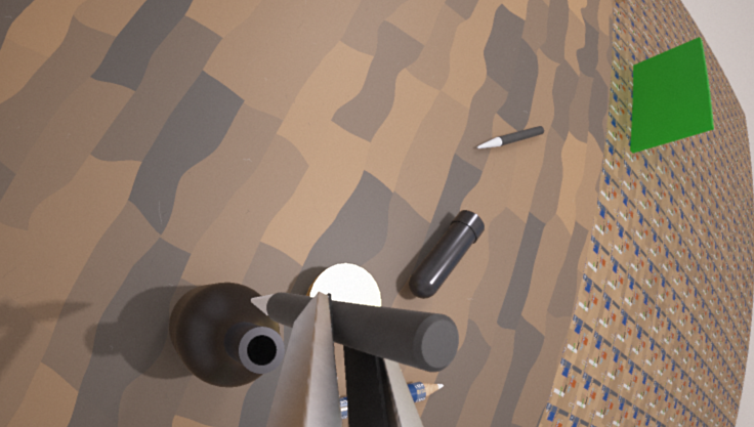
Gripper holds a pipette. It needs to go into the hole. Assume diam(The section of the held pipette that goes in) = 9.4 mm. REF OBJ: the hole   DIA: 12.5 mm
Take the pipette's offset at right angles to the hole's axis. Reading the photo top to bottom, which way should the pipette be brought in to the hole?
Toward the bottom
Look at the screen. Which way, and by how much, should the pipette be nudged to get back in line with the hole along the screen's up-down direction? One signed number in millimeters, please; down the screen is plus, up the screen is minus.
+20 mm
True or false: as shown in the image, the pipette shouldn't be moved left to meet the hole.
True
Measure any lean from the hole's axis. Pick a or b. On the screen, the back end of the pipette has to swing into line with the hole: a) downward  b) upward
b
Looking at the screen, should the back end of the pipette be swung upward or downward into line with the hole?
upward
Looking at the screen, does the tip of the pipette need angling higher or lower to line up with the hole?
Lower
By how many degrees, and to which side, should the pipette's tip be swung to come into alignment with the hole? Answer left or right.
2 degrees, right
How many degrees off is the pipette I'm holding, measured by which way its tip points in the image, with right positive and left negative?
-2°
